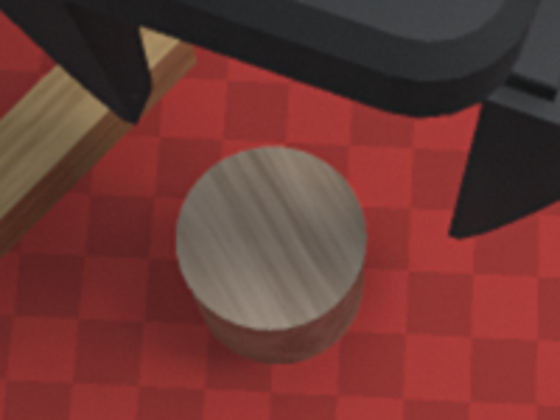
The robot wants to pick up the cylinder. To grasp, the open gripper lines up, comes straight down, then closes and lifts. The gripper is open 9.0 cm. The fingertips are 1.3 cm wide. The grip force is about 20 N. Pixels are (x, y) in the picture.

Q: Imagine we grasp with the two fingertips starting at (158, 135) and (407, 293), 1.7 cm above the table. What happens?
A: It's held firmly, and lifts cleanly.
